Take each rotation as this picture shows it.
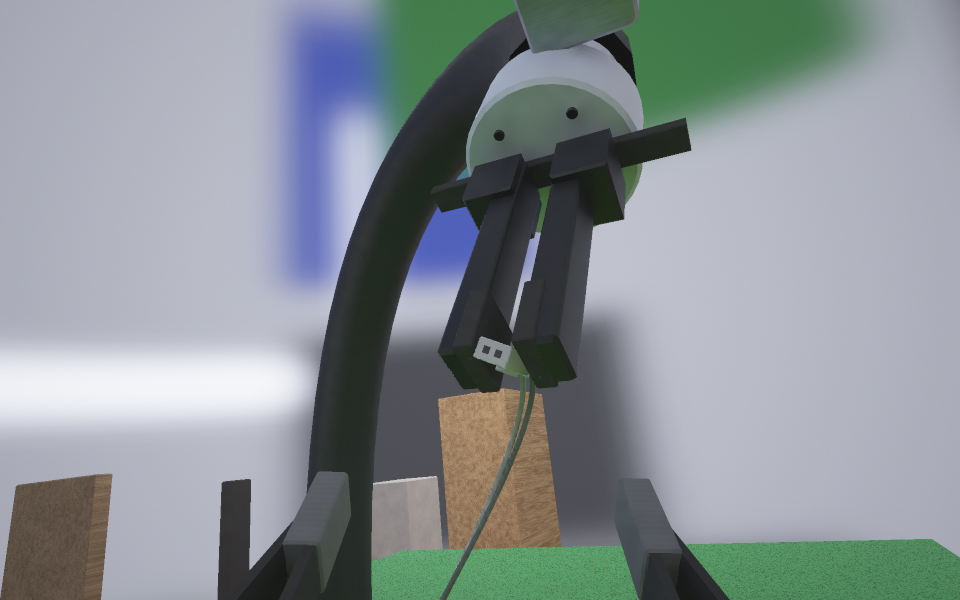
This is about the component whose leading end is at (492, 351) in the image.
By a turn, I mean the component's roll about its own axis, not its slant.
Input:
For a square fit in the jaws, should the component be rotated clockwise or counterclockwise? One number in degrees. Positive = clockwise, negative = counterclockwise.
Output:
-24
